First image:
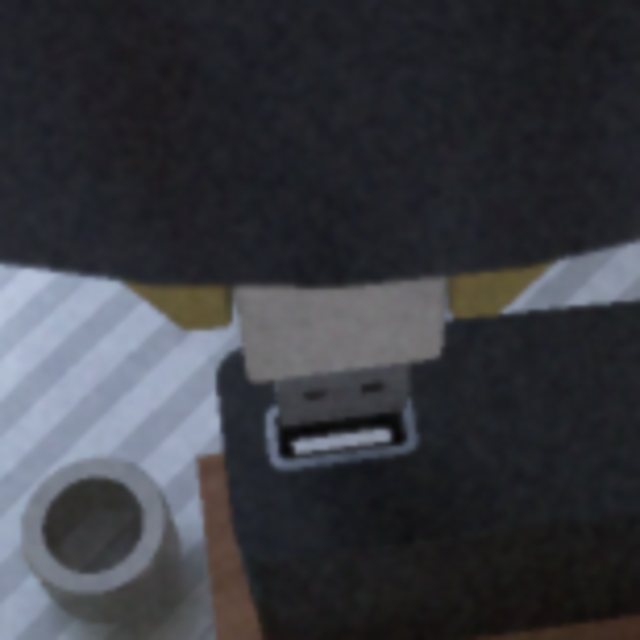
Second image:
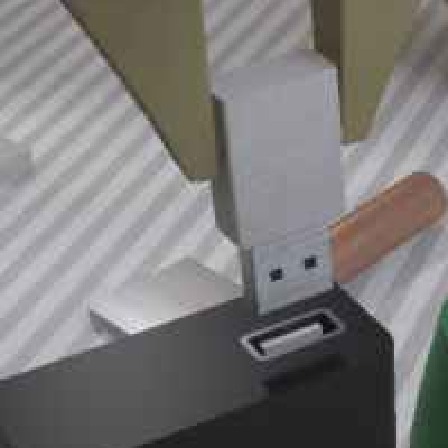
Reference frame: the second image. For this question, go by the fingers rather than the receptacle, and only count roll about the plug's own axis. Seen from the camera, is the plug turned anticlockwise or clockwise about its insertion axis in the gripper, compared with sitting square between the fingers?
Anticlockwise
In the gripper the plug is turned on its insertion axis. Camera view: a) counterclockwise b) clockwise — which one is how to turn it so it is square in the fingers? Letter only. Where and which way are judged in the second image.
b
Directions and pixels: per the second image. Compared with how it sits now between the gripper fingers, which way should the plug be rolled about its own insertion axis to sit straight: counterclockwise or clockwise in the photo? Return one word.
clockwise
